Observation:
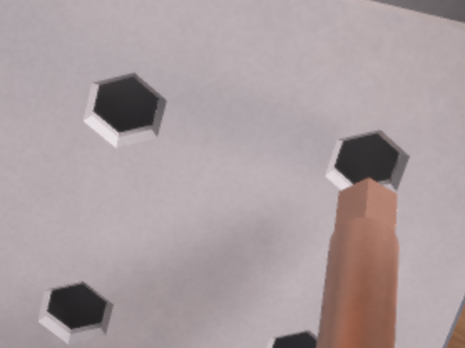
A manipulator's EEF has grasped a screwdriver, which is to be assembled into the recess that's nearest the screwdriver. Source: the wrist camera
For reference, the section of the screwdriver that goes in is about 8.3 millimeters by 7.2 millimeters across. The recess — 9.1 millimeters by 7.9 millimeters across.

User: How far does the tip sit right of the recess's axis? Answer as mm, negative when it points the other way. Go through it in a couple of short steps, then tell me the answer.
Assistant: Tip at (367, 205), recess at (367, 166)
Gap along the axis ≈ 10.2 mm
Pushed straight in, it lands at (363, 163)
Its miss has a component of 3.9 px left
Scale that way ≈ 7.77 px/mm
Offset = 3.9 / 7.77 = 0.5 mm
Final answer: -0.5
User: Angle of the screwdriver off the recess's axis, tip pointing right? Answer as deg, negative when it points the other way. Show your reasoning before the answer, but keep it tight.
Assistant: Tip at (367, 205)
20 mm back along its center line: (360, 294)
If it were straight, that would be at (378, 299)
The difference has a component of 17.5 px left
At about 8.93 px/mm, that's 17.5 / 8.93 = 2.0 mm
Its tail end leans asin(2.0 / 20) = 6° that way, so its tip points right
Final answer: 6
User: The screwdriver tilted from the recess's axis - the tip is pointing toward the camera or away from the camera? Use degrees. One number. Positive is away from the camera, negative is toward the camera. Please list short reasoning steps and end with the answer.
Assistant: If it were straight, the screwdriver would be seen about 32° from end-on
It's seen about 30° from end-on
Its tail end leans 32 - 30 = 2° toward the camera, so its tip points away from the camera
Final answer: 2
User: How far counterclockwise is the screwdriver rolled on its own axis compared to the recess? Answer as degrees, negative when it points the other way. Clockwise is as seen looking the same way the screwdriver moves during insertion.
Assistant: 15
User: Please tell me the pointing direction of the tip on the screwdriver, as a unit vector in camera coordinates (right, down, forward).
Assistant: [0.14, -0.52, 0.84]
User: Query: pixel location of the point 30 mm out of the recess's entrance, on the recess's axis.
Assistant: (383, 301)
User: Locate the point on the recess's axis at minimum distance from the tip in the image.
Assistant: (372, 208)
